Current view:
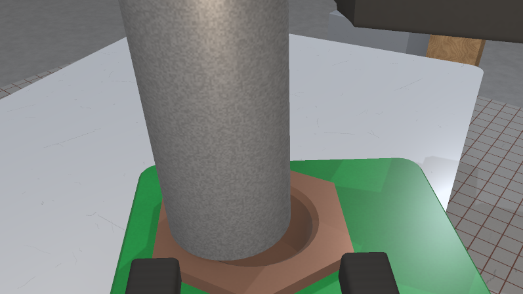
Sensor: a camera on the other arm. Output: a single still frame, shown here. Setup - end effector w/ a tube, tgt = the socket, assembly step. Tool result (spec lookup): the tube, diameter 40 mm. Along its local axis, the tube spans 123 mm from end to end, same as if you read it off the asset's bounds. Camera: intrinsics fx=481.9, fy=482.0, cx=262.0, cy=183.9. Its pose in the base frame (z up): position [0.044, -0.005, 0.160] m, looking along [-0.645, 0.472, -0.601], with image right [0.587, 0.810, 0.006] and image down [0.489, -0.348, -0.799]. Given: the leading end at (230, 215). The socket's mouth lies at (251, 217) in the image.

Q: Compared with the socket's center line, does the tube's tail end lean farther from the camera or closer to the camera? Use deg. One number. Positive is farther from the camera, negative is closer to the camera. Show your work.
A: Leading end at (230, 215)
50 mm back along its center line: (213, 75)
If it were straight, that would be at (223, 73)
The difference has a component of 2.0 px closer to the camera
At about 1.57 px/mm, that's 2.0 / 1.57 = 1.3 mm
Its tail end leans asin(1.3 / 50) = 1° that way, so its leading end points farther from the camera
Answer: -1
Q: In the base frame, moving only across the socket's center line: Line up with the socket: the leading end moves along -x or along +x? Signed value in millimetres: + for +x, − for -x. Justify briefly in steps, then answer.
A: Move right ≈ 7.2 mm, along [0.54, 0.84, 0.00]
Move farther from the camera ≈ 2.4 mm, along [-0.84, 0.54, 0.00]
x: 7.2 × 0.54 + 2.4 × -0.84 = 1.9 mm
Answer: 1.9
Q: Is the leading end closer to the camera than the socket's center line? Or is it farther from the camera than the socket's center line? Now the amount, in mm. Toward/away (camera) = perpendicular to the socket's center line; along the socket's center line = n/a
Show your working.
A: Leading end at (230, 215), socket at (251, 217)
Gap along the axis ≈ 3.2 mm
Pushed straight in, it lands at (230, 222)
Its miss has a component of 4.7 px closer to the camera
Scale that way ≈ 1.96 px/mm
Offset = 4.7 / 1.96 = 2.4 mm
Answer: closer, 2.4 mm
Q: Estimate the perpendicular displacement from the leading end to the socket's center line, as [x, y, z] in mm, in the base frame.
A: [1.9, 7.3, 0.0]
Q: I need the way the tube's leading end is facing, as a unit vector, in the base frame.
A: [0.01, 0.06, -1.00]
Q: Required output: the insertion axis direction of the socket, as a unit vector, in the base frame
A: [0.00, 0.00, -1.00]
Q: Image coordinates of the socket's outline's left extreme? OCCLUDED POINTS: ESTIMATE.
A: (190, 219)
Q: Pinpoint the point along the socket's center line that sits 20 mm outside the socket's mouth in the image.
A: (251, 168)
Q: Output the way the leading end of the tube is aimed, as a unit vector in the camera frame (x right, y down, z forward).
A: [0.04, 0.78, 0.62]
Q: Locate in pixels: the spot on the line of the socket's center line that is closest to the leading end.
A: (251, 210)
